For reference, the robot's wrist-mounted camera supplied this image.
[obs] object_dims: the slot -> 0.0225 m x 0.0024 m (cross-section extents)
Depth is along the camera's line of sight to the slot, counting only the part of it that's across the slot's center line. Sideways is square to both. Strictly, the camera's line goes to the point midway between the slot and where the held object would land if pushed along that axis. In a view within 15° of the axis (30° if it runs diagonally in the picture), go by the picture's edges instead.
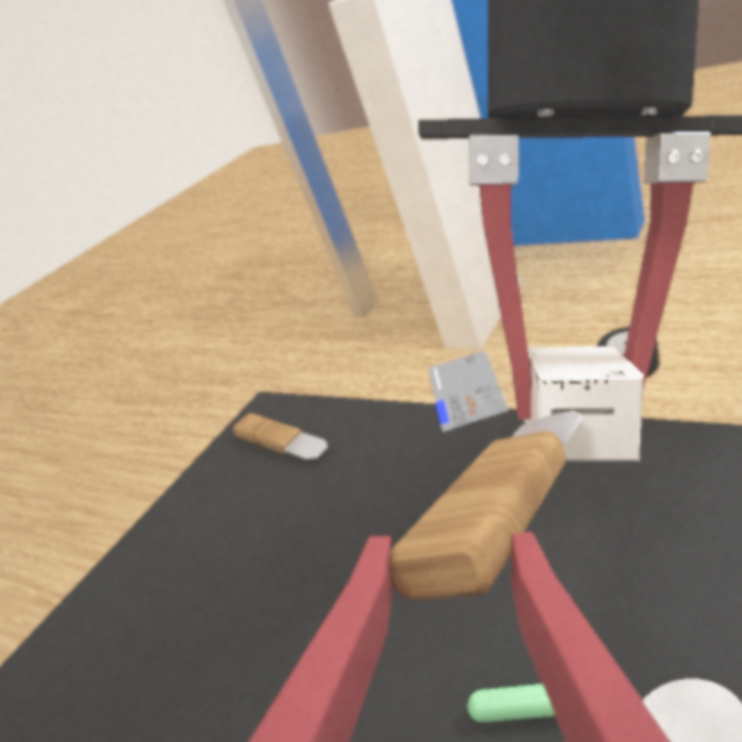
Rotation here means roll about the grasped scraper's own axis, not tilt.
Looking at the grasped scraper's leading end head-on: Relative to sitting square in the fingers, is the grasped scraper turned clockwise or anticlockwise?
Clockwise
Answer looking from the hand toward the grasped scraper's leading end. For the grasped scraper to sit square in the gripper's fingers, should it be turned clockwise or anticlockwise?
Clockwise
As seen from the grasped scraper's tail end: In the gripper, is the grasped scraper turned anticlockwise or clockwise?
Anticlockwise
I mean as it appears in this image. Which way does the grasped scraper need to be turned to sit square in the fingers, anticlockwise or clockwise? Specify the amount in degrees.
Clockwise, 18°
